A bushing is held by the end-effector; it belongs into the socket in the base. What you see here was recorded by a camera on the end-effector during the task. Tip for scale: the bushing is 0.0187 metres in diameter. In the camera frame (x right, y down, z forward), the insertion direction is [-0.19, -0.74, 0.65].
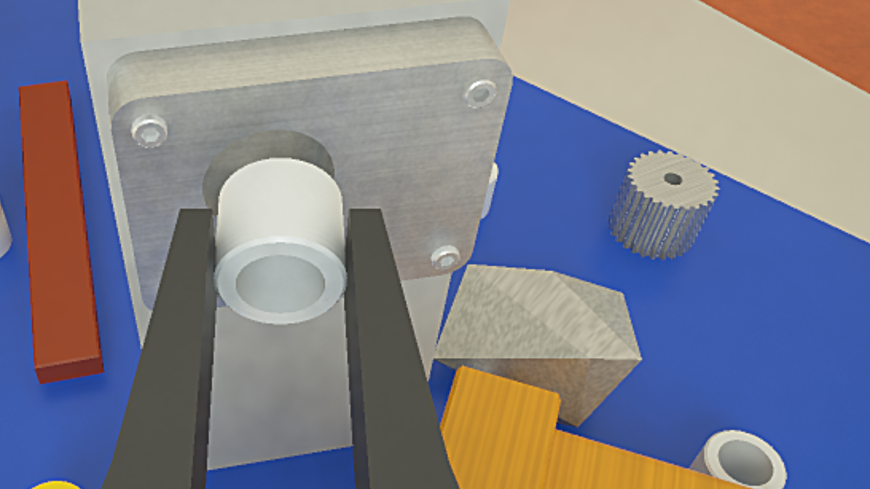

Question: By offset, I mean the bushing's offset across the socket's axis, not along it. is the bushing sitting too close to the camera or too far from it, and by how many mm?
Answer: too close to the camera, 3.4 mm
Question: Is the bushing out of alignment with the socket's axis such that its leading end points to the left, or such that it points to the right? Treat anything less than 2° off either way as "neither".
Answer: right
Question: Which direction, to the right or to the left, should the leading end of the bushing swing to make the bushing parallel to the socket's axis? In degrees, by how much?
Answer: 11° left
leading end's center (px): [280, 205]
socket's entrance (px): [269, 183]
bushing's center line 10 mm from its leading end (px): [280, 253]
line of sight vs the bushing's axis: 44°
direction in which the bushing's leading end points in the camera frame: [0.00, -0.76, 0.65]
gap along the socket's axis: 8.9 mm
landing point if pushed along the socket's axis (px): [269, 166]
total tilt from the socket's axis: 11°
